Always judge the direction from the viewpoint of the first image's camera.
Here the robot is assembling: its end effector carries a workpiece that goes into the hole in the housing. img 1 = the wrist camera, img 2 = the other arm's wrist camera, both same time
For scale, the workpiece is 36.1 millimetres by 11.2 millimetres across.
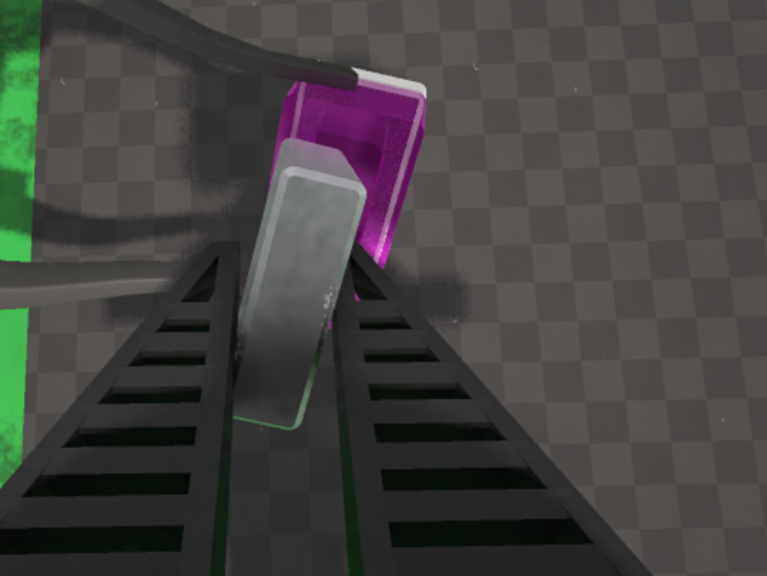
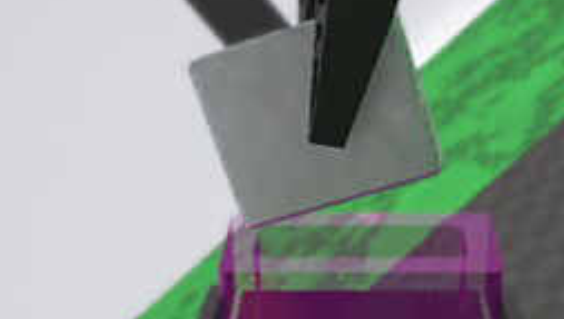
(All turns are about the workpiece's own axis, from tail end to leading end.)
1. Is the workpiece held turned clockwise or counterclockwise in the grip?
clockwise

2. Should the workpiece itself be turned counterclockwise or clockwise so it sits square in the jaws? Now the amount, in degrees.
counterclockwise, 14.6°
